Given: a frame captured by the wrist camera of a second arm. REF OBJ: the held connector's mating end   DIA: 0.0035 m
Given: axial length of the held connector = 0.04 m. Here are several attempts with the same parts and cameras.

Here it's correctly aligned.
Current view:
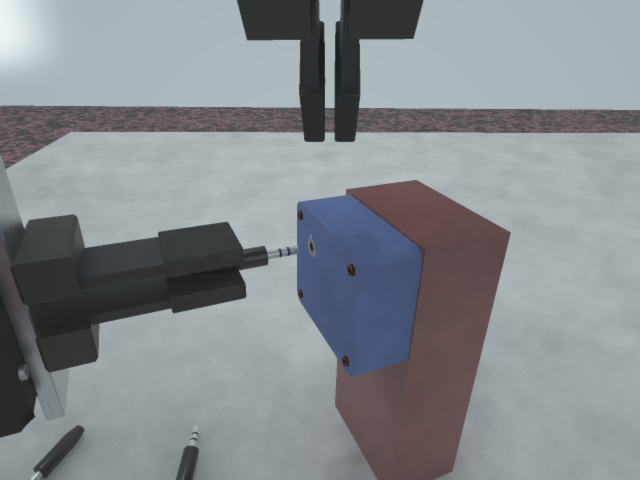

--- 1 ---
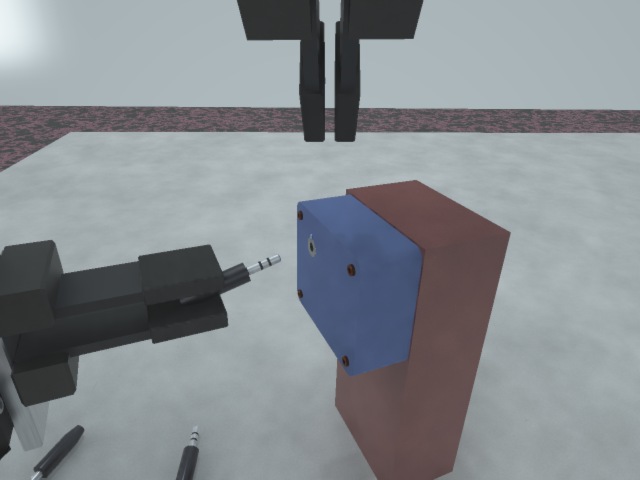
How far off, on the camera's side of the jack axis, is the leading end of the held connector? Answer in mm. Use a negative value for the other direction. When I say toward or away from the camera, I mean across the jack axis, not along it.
2.2
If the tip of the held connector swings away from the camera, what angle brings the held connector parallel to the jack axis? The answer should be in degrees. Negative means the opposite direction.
6.2
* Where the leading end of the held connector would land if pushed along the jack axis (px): (314, 250)
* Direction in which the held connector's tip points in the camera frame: [0.89, -0.39, 0.25]

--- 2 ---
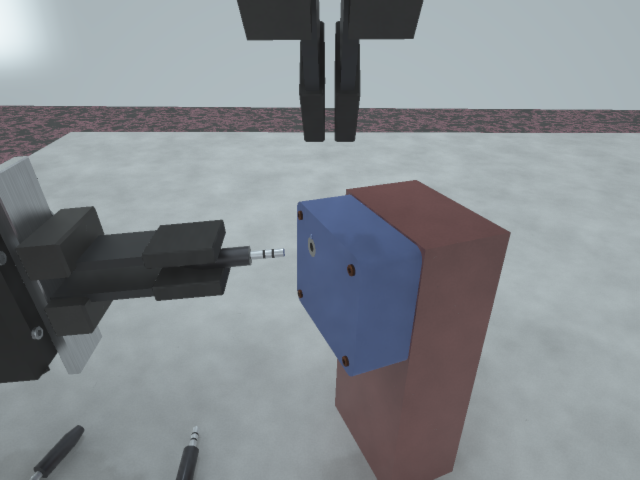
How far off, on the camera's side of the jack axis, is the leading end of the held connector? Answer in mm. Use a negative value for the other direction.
0.0
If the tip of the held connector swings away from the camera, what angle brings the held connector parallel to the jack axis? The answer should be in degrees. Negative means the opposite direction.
21.3
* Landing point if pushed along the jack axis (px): (311, 247)
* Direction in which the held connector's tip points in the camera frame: [1.00, -0.09, -0.01]

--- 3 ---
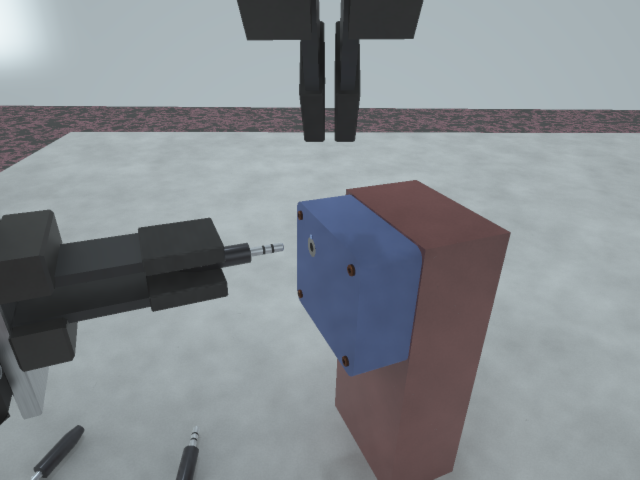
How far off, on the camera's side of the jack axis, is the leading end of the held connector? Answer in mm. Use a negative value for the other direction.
1.3
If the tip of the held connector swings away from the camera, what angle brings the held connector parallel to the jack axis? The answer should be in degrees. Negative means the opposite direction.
0.0
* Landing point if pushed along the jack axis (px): (311, 241)
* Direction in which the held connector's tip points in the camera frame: [0.92, -0.16, 0.36]

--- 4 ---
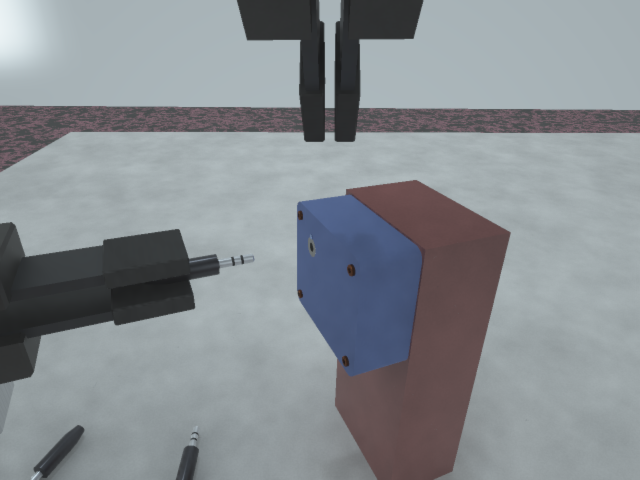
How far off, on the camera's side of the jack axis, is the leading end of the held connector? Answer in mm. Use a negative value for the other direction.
0.0
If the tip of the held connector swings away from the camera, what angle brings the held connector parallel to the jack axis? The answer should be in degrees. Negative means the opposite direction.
0.0
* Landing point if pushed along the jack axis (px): (311, 247)
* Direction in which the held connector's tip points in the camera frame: [0.92, -0.16, 0.36]

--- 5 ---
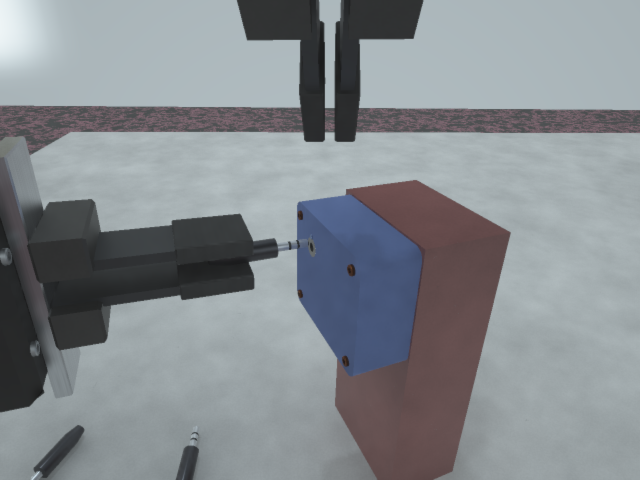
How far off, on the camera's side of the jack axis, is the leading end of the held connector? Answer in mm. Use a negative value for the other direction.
-0.8
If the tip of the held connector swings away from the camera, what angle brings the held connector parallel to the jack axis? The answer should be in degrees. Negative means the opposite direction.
-0.7
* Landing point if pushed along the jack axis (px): (310, 242)
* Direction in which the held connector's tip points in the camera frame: [0.92, -0.14, 0.37]

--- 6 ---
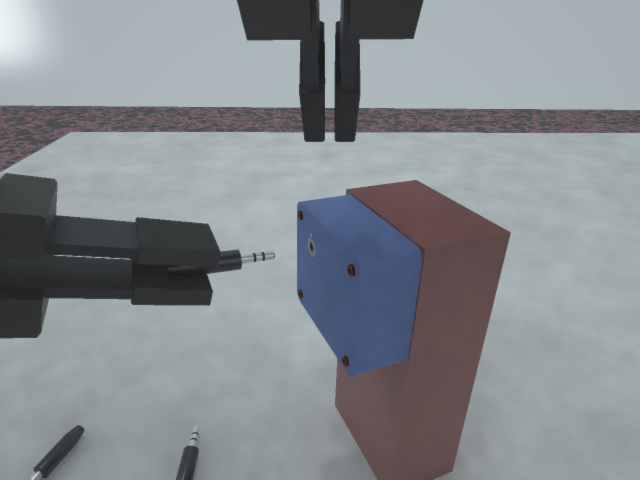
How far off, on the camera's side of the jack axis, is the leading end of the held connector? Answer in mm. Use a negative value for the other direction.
-1.1
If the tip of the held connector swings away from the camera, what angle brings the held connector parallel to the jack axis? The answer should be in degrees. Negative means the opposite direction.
-1.6
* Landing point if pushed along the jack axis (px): (310, 248)
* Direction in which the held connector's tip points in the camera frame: [0.92, -0.11, 0.38]

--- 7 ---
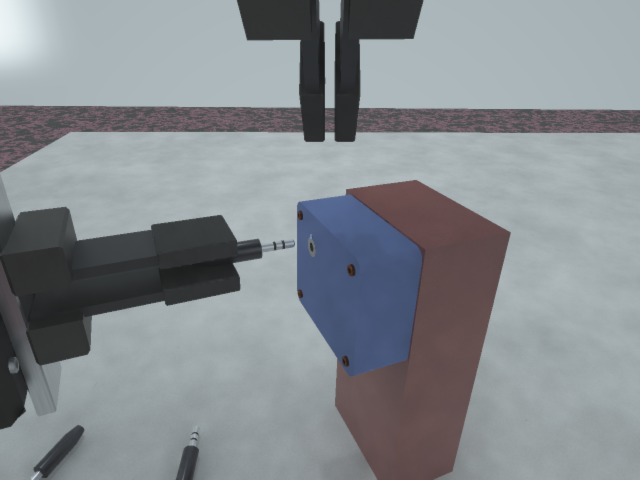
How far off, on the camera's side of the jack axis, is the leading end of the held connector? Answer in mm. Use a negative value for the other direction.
1.5
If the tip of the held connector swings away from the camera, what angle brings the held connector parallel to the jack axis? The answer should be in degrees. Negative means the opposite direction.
2.1
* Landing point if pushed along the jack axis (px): (311, 239)
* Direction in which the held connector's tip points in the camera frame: [0.93, -0.15, 0.32]
